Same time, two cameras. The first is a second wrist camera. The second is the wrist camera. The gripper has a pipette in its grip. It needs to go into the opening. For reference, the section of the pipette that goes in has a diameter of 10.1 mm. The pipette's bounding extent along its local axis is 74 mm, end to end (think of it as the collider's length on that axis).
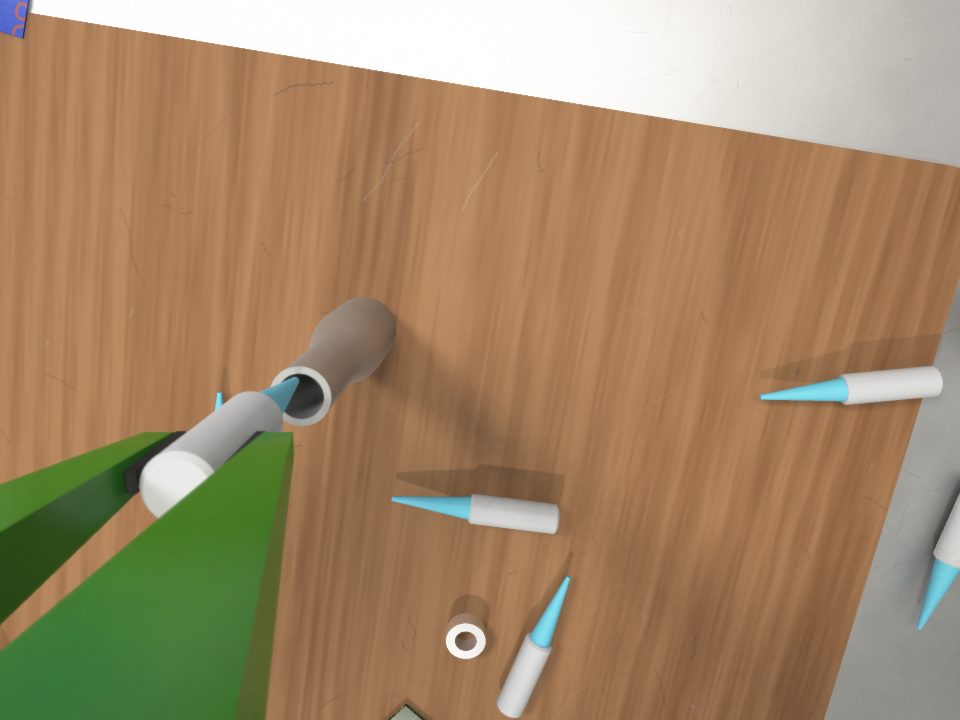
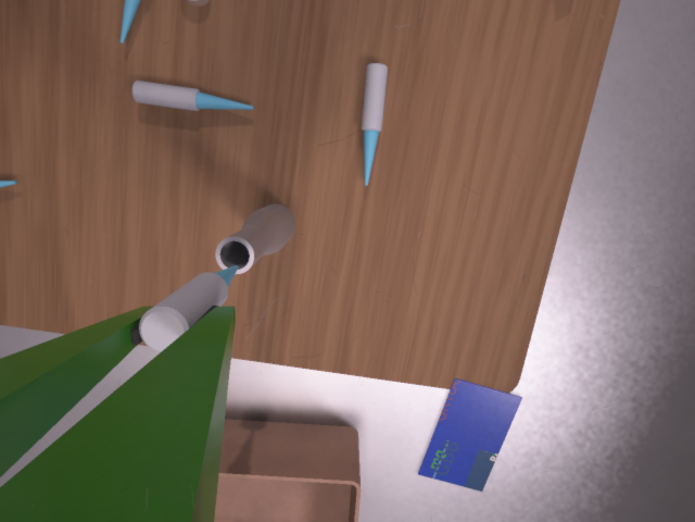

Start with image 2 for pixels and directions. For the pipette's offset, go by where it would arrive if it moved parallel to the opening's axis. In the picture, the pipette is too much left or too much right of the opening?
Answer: Too much right

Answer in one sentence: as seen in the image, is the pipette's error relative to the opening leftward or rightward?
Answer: Its error is rightward.

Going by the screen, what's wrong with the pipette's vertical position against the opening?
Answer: It's low

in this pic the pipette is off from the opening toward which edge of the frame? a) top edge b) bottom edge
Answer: b
